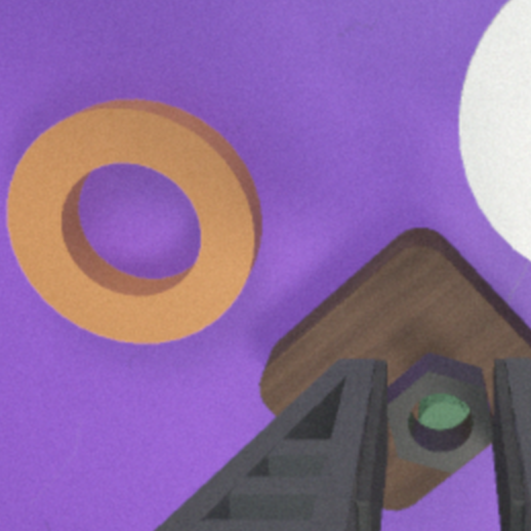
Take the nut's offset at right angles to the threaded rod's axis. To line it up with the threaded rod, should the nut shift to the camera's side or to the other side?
the other side
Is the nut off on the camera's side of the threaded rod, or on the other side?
the camera's side
